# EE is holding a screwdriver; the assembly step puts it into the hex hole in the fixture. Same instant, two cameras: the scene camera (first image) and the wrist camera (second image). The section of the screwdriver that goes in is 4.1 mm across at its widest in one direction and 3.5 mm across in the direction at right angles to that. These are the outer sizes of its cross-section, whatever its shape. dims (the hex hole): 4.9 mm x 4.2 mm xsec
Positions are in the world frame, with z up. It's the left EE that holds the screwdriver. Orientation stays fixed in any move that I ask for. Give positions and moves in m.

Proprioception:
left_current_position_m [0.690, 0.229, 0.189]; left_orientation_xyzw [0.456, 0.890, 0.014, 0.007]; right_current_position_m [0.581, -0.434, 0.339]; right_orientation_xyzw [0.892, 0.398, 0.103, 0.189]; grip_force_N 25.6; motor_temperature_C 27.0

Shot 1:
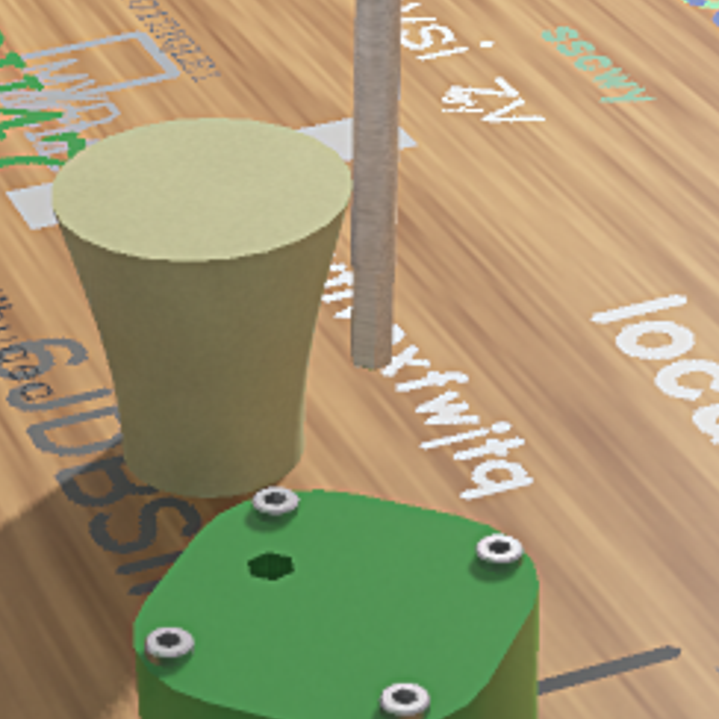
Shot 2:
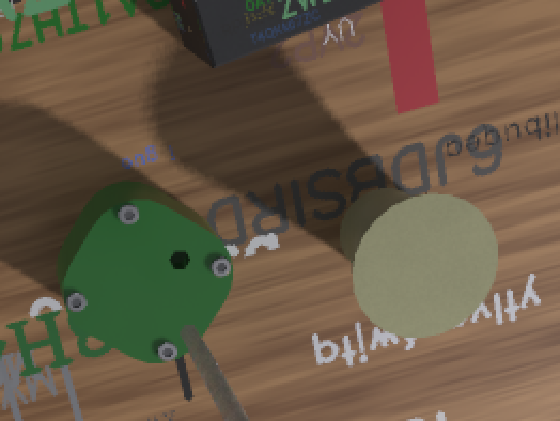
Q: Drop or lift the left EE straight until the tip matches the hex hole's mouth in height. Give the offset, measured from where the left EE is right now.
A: [0.000, 0.000, -0.023]
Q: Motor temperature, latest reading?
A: 27.0 C
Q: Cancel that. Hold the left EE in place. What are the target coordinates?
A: [0.690, 0.229, 0.189]
